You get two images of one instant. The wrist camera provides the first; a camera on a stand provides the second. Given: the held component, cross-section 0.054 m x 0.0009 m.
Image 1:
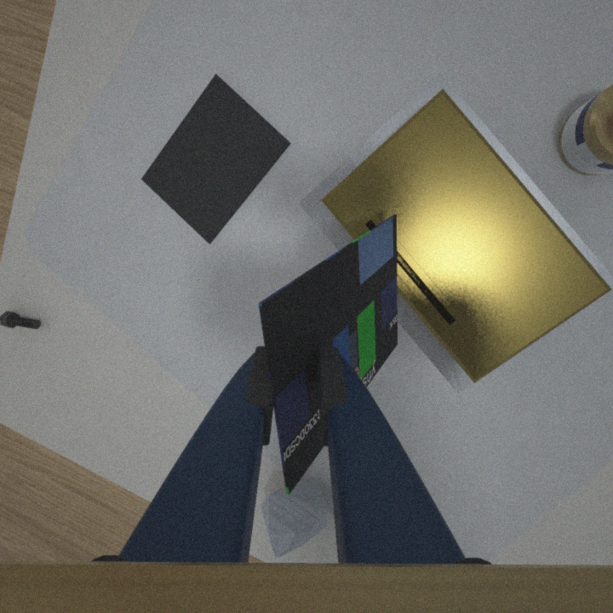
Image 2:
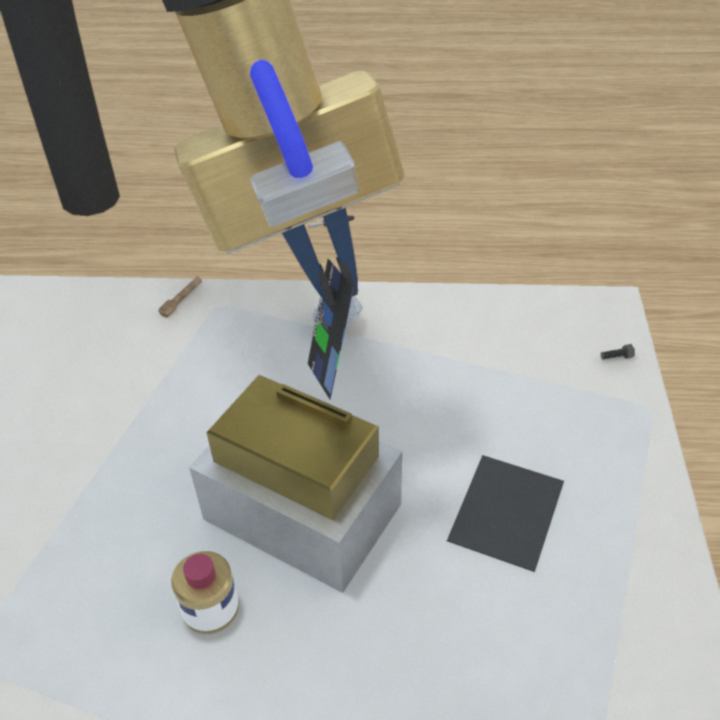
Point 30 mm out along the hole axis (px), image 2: (311, 374)
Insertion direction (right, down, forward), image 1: [0.21, -0.16, 0.97]
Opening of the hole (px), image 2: (313, 402)

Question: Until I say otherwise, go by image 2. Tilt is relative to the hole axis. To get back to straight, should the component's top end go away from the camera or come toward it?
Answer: Toward

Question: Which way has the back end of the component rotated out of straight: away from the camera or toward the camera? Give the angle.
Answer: Away from the camera, 19°
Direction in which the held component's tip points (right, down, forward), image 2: [-0.20, 0.89, 0.42]
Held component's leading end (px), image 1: (396, 283)
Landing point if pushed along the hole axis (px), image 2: (319, 397)
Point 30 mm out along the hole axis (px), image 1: (412, 279)

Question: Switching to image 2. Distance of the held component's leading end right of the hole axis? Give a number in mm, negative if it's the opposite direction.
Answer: +5

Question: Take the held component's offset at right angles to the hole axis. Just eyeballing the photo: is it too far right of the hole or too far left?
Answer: It's too far right.
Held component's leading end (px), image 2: (318, 381)
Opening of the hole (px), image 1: (410, 272)
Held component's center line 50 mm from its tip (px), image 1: (341, 340)

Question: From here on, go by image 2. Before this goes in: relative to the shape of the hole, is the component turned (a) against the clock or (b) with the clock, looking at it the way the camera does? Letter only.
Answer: b

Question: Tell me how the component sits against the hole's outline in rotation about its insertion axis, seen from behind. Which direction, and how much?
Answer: Clockwise, 41 degrees

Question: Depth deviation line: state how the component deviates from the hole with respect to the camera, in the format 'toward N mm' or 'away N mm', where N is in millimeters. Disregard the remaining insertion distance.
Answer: away 4 mm
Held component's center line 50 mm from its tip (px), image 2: (330, 319)

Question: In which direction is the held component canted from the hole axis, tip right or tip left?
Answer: Left
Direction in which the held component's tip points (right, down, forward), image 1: [0.49, -0.39, 0.78]
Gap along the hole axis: 18 mm
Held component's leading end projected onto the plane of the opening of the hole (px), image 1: (396, 278)
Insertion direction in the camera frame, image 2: [0.02, 0.70, 0.71]
